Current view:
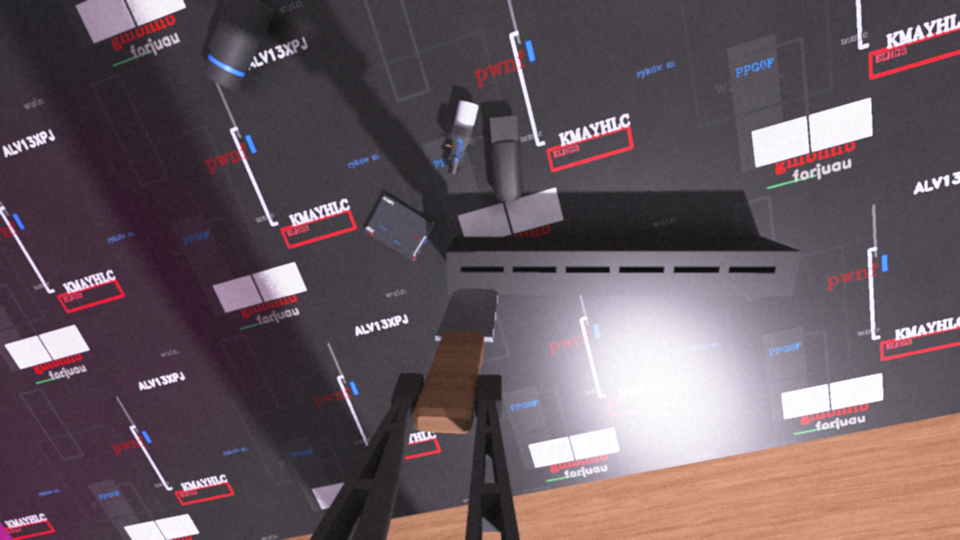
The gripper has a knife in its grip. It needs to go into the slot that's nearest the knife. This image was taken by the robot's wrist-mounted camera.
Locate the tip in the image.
(476, 289)

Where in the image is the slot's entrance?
(482, 269)

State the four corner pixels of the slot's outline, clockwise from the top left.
(460, 266), (503, 266), (503, 272), (460, 272)

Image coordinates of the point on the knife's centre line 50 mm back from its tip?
(468, 322)

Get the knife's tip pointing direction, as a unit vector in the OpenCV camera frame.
[0.08, -0.29, 0.95]

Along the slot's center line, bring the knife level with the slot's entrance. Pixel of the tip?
(479, 277)

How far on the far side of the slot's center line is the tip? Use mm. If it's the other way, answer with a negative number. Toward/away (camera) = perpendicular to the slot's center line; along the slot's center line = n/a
+5.8

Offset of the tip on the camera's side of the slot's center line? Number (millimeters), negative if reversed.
-5.8

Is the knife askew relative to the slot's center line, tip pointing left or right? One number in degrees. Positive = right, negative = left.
+1

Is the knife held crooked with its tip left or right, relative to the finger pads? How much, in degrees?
Right, 1 degree

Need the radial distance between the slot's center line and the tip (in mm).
5.9 mm
